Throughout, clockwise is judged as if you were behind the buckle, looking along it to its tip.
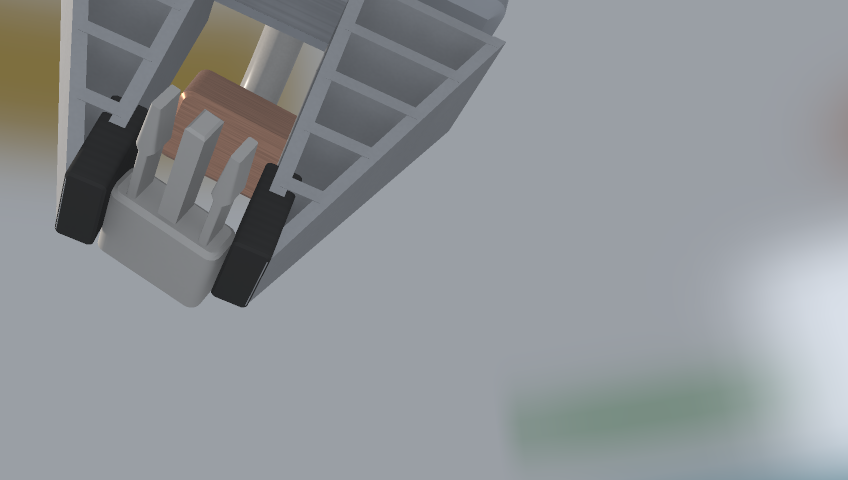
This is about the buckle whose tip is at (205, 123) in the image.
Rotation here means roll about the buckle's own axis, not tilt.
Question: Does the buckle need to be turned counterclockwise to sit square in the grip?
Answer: No
